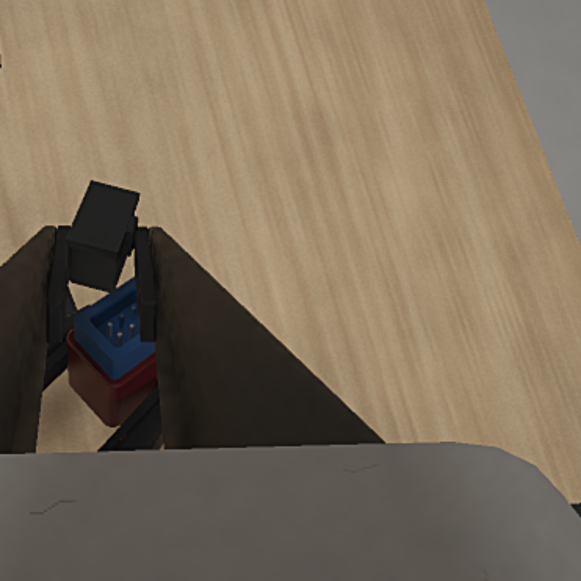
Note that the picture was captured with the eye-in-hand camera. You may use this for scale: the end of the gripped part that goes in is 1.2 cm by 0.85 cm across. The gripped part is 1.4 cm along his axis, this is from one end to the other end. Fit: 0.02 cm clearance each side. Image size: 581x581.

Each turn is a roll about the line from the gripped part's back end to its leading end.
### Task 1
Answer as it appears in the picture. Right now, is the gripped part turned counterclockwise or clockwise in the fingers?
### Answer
Clockwise
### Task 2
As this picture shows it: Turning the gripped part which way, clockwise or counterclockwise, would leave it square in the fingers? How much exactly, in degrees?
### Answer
17° counterclockwise
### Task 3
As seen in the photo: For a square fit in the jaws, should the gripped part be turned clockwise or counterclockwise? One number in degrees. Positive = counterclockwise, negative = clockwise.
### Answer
+17
